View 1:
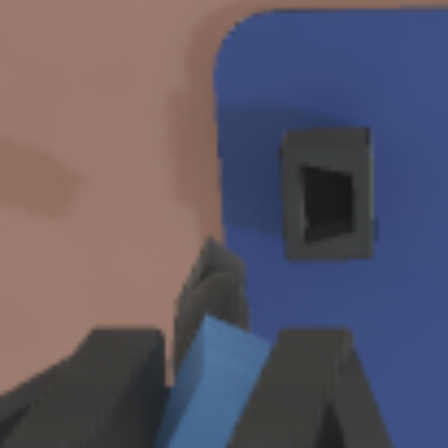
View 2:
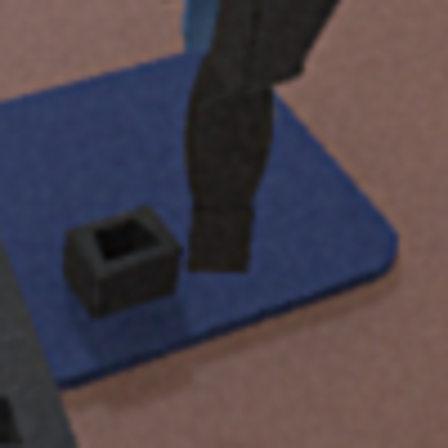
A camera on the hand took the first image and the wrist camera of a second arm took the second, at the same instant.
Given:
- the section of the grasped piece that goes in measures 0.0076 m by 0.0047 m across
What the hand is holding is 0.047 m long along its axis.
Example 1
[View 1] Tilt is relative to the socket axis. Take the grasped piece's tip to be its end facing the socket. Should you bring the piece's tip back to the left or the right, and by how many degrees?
The right, 5.0°

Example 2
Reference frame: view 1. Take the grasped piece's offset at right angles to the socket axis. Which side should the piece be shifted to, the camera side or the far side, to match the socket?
The camera side, 9 mm.

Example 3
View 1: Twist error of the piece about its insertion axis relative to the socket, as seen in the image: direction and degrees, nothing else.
clockwise 28.3°

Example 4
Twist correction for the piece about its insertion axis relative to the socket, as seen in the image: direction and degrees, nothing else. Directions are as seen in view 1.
counterclockwise 28.3°

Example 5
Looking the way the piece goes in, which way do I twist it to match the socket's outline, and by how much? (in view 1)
Counterclockwise, 28.3°

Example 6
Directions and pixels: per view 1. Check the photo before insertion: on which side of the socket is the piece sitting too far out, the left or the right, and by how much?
The left, 9 mm

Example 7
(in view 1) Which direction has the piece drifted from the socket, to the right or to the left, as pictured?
It has drifted to the left.

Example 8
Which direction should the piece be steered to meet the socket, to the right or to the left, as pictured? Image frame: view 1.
It should be steered to the right.
